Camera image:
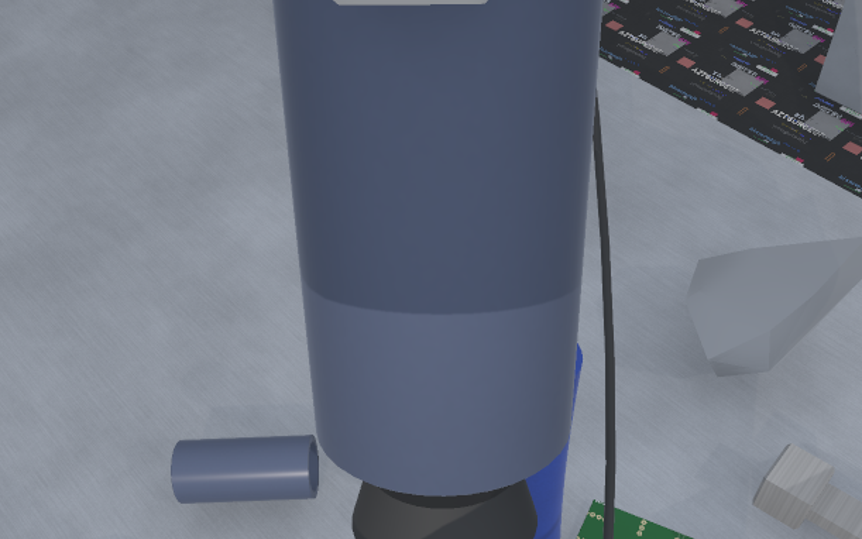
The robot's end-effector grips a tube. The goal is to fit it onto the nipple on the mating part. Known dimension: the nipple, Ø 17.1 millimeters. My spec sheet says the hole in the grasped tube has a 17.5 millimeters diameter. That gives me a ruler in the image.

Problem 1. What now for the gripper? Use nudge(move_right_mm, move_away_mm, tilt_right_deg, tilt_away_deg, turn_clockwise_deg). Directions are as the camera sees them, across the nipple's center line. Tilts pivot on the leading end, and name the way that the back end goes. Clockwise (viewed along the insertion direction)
nudge(0.0, 0.0, 0, 0, 0)
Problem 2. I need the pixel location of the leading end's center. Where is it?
(443, 421)
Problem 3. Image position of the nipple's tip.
(443, 462)
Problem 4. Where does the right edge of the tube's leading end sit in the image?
(569, 420)
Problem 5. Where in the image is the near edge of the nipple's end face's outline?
(444, 508)
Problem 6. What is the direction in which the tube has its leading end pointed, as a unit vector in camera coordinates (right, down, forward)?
[0.02, 0.86, 0.51]
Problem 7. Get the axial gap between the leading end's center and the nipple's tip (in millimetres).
4.2 mm
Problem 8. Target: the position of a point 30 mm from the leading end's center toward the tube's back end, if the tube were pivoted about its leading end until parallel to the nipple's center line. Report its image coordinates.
(438, 51)
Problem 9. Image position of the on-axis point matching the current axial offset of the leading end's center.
(443, 421)
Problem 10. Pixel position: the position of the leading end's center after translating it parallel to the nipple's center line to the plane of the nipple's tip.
(443, 462)
